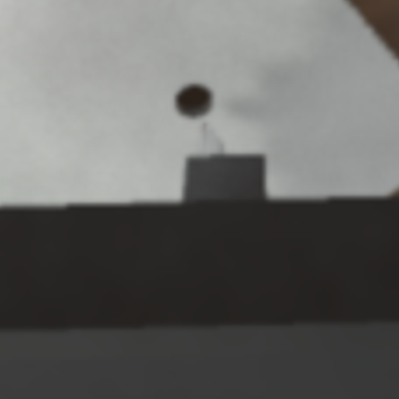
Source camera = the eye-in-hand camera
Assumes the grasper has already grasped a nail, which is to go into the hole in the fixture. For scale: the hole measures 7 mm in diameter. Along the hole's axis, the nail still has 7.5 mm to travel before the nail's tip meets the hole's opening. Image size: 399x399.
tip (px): [205, 124]
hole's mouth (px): [194, 101]
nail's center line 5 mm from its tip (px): [208, 141]
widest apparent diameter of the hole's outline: 40 px
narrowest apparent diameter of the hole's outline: 34 px
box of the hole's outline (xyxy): [174, 84, 214, 118]
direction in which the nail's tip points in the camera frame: [-0.13, -0.63, 0.76]
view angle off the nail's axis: 34°
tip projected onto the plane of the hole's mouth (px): [200, 100]
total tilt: 0°
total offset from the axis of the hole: 1.1 mm
